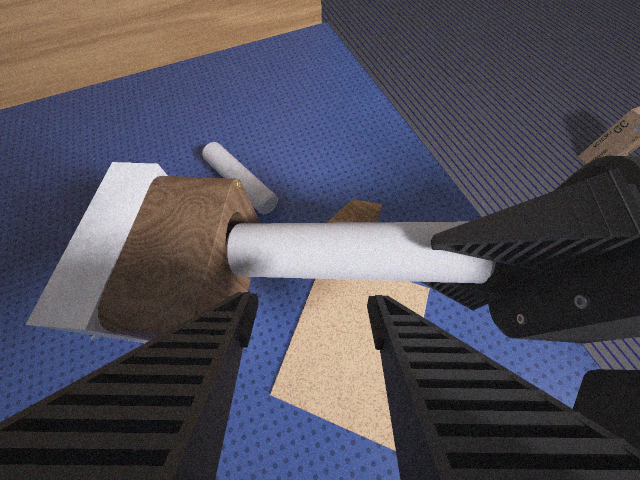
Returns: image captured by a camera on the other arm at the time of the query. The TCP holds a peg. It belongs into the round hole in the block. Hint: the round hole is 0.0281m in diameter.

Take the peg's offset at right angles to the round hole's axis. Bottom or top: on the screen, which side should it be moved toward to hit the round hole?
top

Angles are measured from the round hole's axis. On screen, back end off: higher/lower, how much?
Higher, 3°

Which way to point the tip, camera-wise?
Toward the camera.

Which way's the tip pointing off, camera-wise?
Away from the camera.

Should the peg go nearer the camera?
No
